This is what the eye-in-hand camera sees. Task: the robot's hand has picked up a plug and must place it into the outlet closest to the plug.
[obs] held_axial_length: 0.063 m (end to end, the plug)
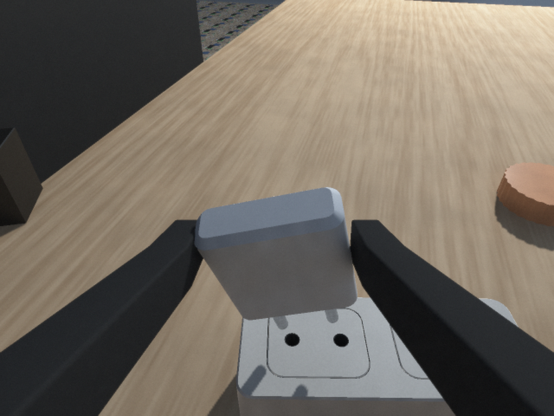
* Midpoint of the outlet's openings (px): (316, 339)
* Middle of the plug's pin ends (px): (307, 321)
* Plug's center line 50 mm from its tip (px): (276, 243)
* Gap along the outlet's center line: 10.2 mm
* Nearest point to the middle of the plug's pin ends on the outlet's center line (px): (318, 324)
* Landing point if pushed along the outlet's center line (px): (306, 337)
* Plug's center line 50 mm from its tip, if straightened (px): (315, 218)

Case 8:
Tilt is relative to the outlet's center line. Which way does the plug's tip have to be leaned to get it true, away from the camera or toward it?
Toward

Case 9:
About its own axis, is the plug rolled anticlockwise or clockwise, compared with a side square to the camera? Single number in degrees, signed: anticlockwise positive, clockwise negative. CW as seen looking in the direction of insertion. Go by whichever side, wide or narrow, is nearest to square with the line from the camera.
-15.8

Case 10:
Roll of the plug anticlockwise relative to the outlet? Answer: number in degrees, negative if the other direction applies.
1.1

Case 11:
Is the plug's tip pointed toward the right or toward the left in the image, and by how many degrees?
Toward the right, 11.7°

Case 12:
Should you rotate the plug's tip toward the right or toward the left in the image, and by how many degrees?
Toward the left, 11.7°
